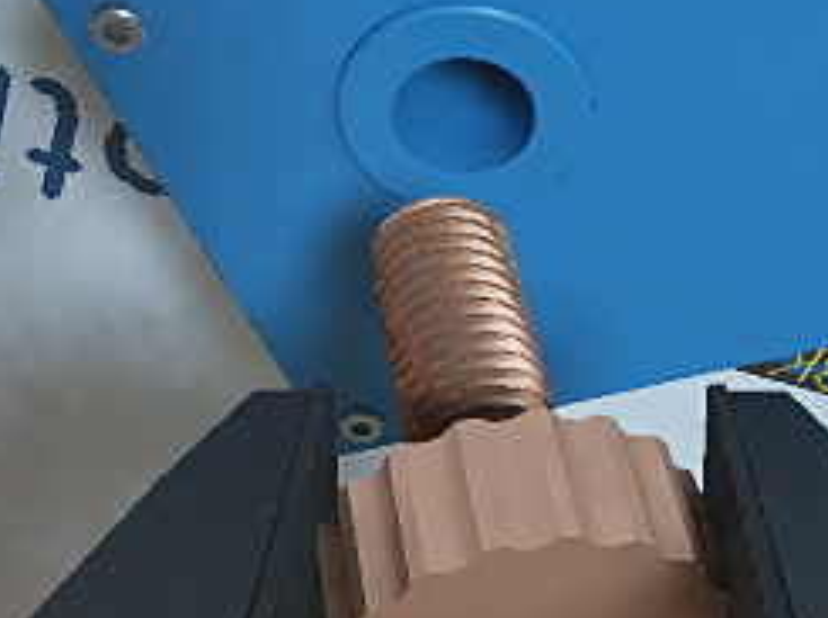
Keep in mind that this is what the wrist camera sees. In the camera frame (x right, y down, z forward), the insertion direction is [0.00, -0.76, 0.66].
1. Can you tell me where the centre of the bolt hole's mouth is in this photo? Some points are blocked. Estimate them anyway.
(463, 117)
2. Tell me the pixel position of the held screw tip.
(438, 246)
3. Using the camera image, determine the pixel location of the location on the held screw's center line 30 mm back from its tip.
(499, 516)
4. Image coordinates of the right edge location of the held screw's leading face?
(505, 241)
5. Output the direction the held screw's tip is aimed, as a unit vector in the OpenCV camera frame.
[-0.18, -0.73, 0.66]
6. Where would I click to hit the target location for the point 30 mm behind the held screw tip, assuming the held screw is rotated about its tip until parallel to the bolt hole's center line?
(425, 525)
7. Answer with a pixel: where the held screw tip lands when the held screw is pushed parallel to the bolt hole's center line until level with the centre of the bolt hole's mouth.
(443, 126)
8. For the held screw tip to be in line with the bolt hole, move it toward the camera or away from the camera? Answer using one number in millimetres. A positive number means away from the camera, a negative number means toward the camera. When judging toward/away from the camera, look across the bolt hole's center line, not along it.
-1.2
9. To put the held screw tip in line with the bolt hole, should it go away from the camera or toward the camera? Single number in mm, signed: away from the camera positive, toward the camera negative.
-1.2
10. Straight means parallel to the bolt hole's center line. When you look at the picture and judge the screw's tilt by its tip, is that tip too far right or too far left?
The tip is too far left.
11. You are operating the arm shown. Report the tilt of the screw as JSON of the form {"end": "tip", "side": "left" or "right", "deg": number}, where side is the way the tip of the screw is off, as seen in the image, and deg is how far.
{"end": "tip", "side": "left", "deg": 10}
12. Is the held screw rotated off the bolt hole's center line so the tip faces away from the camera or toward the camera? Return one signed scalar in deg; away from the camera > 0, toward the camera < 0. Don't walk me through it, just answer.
2
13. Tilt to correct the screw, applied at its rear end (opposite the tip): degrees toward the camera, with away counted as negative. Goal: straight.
-2°
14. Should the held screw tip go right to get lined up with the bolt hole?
yes
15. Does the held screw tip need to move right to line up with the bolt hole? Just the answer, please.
yes
